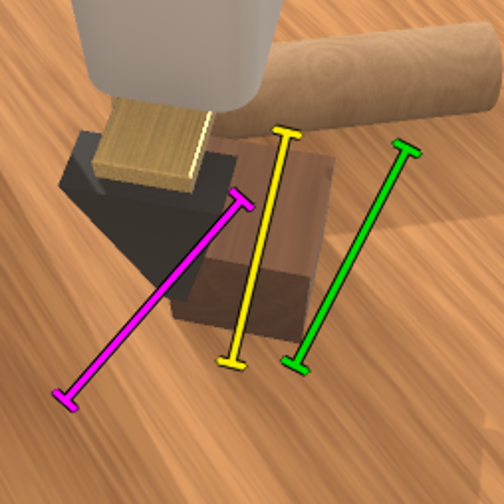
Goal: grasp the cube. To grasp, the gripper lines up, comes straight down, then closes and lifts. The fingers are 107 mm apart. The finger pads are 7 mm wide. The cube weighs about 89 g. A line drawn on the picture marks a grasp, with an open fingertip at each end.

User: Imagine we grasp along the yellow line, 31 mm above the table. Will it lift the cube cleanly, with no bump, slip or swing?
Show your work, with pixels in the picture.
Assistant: Open fingertips: (231, 363) and (287, 132)
Way in: clear.
The fingers overlap it by 22 mm from their tips.
Width at the pads: 52 mm
Once gripped, the pads press on it head-on.
Weight: about 89 g
Center of mass: (250, 241), 5 mm horizontally from the middle of where it's gripped
The pads can hold that.
Answer: Yes.
